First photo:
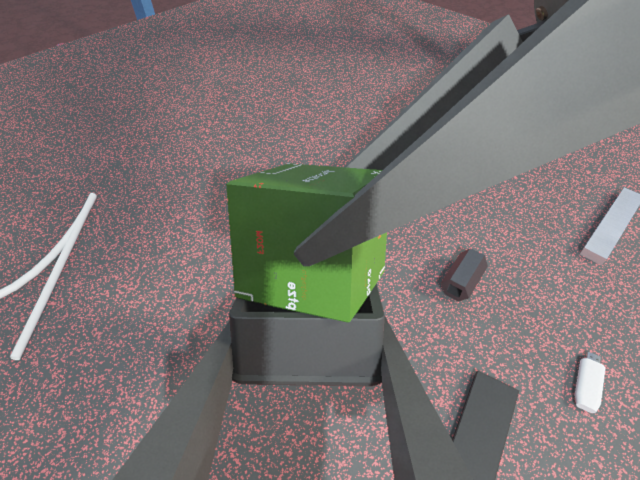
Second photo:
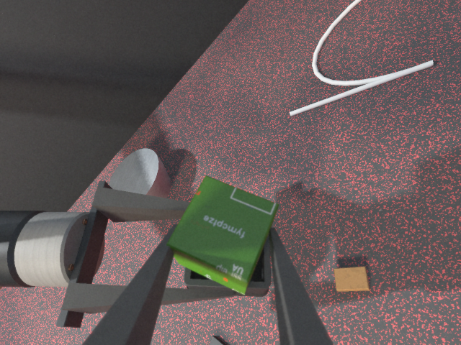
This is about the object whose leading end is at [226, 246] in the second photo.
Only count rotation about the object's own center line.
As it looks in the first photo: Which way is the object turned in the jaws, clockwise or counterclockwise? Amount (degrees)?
Clockwise, 22°
